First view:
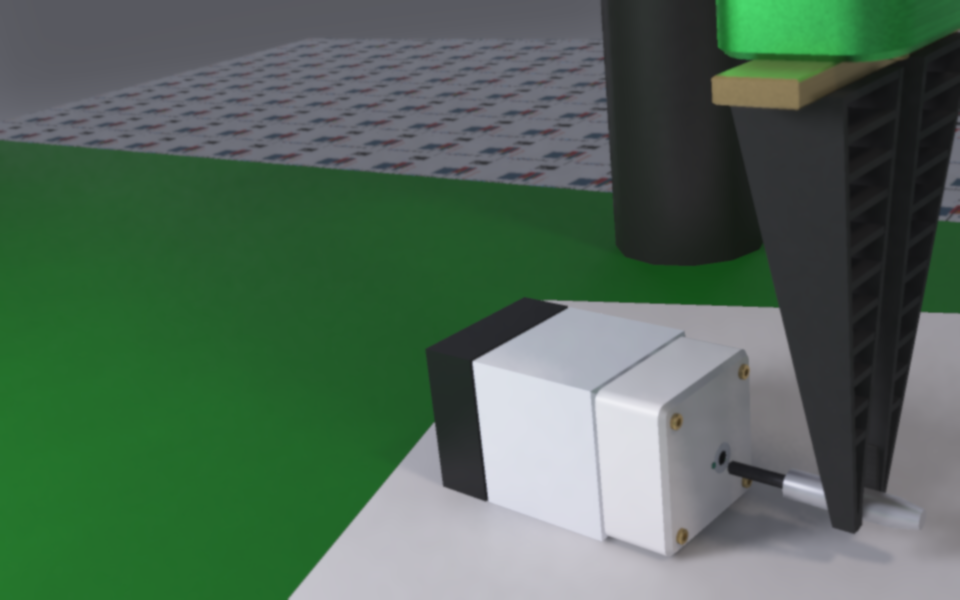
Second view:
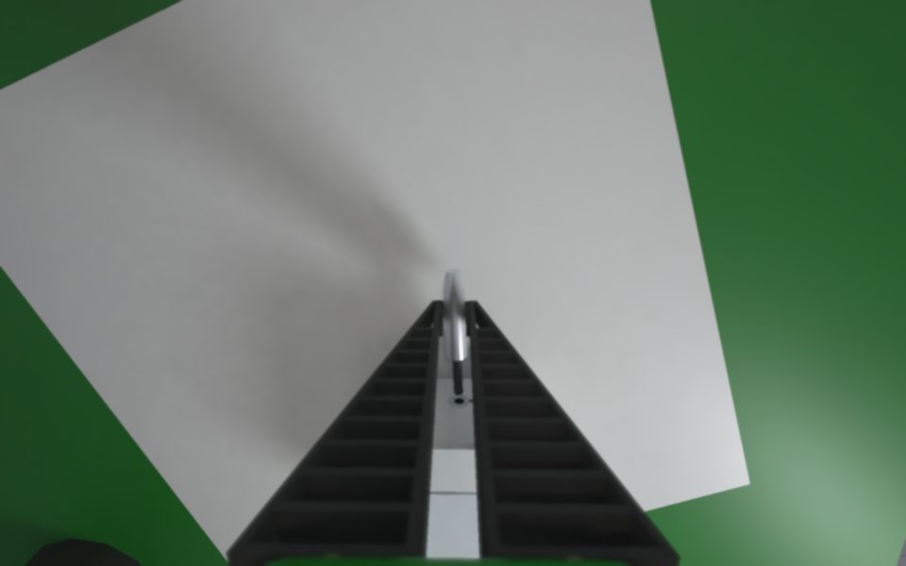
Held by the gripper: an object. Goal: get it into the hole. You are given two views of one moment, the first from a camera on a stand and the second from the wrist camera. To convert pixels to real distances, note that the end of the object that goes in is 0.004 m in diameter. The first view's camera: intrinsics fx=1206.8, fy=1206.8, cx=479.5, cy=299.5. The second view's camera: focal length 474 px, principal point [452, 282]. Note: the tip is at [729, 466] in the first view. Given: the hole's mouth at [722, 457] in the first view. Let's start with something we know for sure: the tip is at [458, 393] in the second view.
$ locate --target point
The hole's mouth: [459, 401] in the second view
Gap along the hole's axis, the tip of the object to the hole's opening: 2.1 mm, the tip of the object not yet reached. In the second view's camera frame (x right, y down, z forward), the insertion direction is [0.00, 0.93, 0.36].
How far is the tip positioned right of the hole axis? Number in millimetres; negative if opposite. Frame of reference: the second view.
-0.3
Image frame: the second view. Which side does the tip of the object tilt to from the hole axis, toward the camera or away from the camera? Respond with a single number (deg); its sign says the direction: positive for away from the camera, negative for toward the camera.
-1
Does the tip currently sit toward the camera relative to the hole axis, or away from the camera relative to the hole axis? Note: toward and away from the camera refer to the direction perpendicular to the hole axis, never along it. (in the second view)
Away
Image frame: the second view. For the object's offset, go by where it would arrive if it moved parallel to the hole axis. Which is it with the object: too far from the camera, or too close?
Too far from the camera, 2.4 mm.
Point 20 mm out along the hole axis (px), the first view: [787, 475]
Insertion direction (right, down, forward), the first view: [-0.75, -0.16, 0.64]
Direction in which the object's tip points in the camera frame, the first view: [-0.78, -0.16, 0.60]
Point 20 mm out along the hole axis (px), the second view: [459, 359]
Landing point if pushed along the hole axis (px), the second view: [458, 397]
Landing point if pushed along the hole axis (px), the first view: [723, 465]
